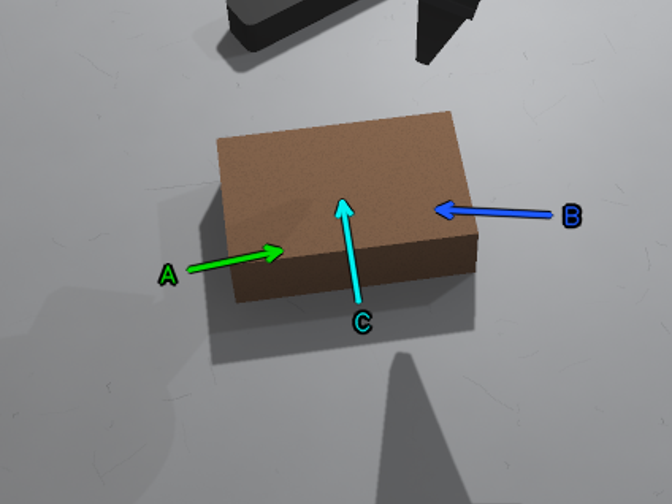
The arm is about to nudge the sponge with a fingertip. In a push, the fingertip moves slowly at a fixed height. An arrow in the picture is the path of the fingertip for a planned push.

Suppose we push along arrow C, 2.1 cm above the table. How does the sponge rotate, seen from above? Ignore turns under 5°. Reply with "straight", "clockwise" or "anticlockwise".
straight
